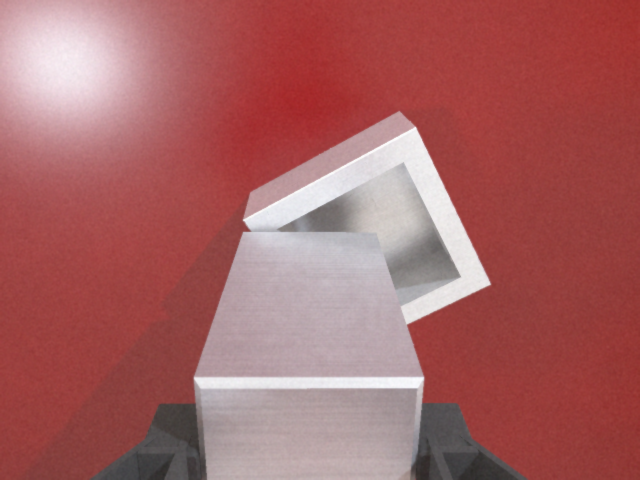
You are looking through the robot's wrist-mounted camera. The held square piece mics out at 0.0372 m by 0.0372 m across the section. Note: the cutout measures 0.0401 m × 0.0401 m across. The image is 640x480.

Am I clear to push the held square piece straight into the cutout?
No. Tilt the held square piece's rear end 2° to the far side, pivoting on its leading end. Twist it 29° counterclockwise, as seen from its rear end. Move the held square piece 1.94 cm right and 0.76 cm to the near side. Then guide it straight in.

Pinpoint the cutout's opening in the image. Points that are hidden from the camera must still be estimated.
(371, 253)

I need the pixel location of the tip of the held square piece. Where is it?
(309, 290)

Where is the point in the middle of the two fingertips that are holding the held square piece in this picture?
(309, 416)

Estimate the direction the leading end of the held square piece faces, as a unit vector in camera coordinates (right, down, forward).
[-0.02, -0.35, 0.94]

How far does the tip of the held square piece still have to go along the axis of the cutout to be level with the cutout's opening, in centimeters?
0.21 cm

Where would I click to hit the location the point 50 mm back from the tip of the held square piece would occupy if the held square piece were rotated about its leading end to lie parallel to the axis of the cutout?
(313, 399)

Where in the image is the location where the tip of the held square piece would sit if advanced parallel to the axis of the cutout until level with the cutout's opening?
(309, 287)
